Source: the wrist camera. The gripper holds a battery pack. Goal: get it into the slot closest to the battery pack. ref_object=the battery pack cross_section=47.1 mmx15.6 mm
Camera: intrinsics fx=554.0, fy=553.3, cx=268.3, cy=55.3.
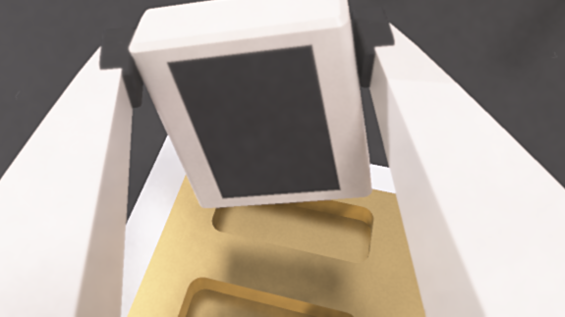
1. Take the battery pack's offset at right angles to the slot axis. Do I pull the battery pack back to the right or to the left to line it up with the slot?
right
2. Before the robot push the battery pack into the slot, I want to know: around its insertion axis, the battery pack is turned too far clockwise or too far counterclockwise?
Too far counterclockwise
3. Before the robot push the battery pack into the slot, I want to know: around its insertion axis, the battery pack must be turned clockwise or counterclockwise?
Clockwise
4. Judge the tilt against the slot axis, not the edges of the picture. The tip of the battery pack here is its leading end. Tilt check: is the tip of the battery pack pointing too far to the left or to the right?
right
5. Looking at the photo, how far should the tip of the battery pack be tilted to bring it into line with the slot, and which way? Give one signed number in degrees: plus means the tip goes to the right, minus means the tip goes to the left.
-10.7°
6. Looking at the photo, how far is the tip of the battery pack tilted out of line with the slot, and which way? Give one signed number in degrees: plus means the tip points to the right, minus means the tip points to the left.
10.7°
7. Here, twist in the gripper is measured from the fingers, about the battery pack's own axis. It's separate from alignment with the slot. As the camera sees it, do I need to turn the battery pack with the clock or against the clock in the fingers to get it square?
against
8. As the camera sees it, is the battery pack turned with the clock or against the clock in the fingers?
with
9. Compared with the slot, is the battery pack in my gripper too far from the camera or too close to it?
It's too close to the camera.
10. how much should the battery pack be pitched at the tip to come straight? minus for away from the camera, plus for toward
-7.1°
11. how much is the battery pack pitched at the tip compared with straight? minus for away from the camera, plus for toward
+7.1°
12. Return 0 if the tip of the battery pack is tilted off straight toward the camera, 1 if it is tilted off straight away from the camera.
0
